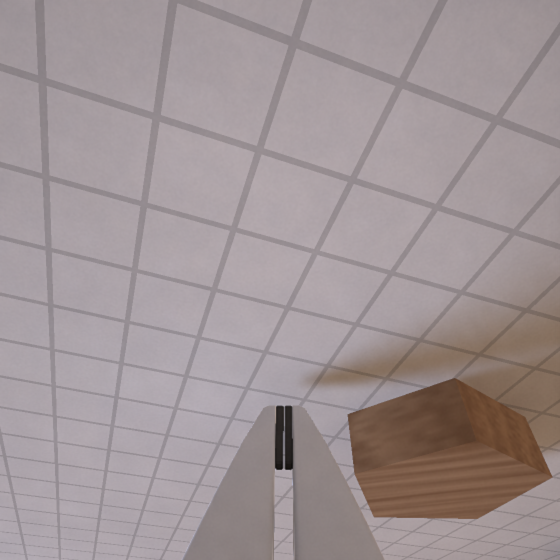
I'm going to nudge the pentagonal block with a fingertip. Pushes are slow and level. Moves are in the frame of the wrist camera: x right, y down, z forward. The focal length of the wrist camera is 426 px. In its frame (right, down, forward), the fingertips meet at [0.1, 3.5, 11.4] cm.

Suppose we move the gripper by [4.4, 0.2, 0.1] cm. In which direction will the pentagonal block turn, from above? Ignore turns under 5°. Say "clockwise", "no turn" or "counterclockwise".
clockwise

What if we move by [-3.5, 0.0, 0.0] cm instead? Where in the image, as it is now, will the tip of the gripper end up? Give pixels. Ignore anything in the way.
[155, 409]

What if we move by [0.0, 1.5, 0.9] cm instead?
[283, 452]
